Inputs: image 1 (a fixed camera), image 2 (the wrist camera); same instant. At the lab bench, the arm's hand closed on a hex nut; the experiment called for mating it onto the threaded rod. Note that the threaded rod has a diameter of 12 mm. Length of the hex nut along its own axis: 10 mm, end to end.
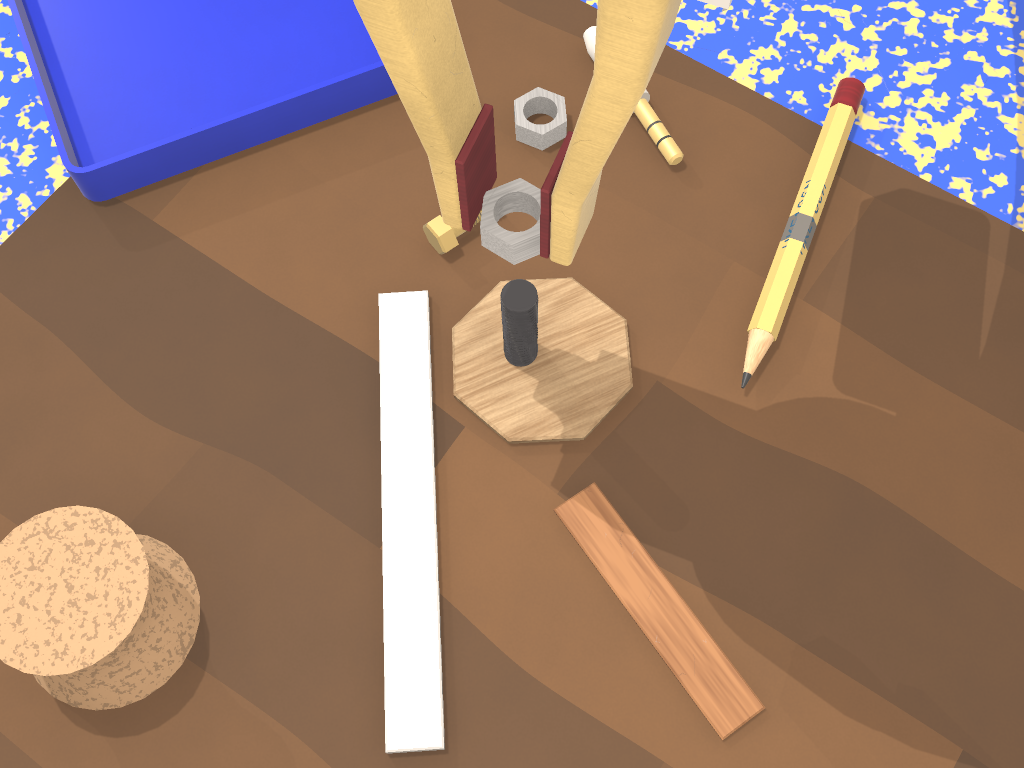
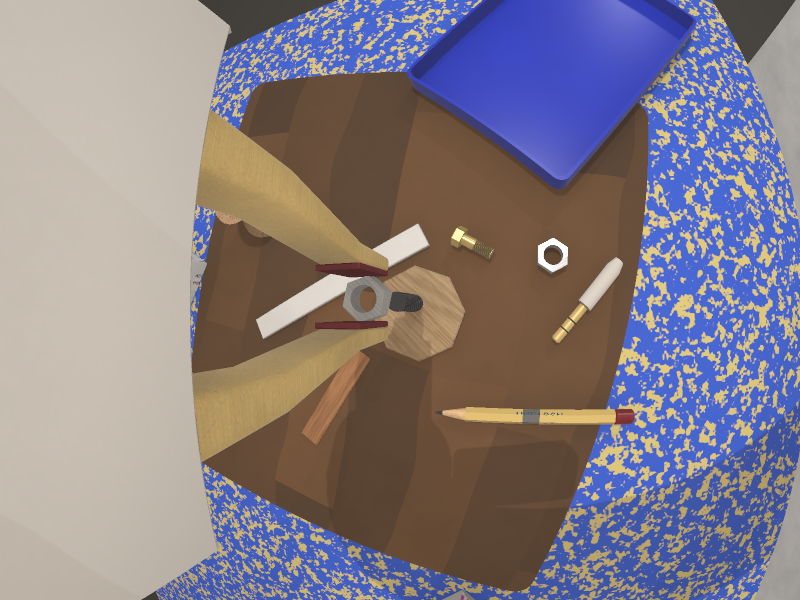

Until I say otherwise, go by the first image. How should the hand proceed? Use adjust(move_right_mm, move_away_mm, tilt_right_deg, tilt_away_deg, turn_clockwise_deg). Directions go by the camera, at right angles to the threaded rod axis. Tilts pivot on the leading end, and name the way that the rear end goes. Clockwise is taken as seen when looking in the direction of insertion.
adjust(0.0, 0.0, 0, 0, 0)
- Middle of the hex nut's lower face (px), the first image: (517, 231)
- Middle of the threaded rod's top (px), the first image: (519, 294)
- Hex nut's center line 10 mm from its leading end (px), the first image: (516, 212)
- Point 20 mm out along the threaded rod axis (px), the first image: (518, 262)
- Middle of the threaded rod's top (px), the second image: (395, 301)
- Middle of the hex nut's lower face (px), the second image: (371, 299)
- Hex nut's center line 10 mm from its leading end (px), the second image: (363, 298)
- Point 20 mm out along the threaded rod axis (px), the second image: (384, 300)
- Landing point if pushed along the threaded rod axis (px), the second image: (395, 301)
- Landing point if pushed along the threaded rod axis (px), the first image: (519, 294)
